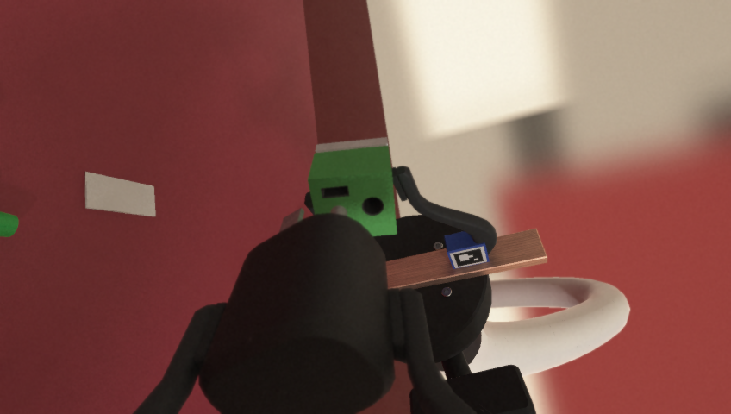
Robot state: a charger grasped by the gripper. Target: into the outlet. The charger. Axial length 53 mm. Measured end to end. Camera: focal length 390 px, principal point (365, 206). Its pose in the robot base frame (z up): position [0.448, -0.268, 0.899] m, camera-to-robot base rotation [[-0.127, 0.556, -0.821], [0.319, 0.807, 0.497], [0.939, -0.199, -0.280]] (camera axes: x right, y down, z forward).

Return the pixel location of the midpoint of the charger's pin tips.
(322, 221)

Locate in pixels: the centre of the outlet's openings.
(354, 208)

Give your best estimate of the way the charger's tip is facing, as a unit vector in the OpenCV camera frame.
[-0.01, -0.52, 0.85]

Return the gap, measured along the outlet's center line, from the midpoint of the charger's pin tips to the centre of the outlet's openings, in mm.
11

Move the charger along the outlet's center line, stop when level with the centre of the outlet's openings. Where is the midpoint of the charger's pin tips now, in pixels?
(325, 201)

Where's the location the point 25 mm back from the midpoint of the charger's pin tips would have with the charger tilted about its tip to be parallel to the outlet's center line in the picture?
(312, 281)

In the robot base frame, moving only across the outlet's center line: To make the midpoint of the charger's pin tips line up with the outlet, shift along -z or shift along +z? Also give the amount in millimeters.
8 mm +z

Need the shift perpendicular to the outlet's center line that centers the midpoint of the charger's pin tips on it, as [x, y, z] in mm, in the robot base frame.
[-1.1, 5.1, 7.7]

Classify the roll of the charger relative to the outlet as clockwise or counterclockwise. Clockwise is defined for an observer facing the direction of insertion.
Counterclockwise

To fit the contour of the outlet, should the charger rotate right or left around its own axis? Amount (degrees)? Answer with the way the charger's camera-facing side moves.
27 deg right

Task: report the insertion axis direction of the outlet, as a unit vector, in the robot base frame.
[-0.99, 0.00, -0.14]

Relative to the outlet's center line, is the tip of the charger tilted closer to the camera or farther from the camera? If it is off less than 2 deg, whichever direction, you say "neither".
neither

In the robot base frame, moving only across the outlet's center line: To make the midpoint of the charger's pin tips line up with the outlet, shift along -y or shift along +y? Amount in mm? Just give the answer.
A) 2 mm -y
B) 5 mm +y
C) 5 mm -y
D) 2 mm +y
B

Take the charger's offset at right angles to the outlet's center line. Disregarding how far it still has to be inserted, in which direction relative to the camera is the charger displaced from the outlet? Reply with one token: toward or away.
toward
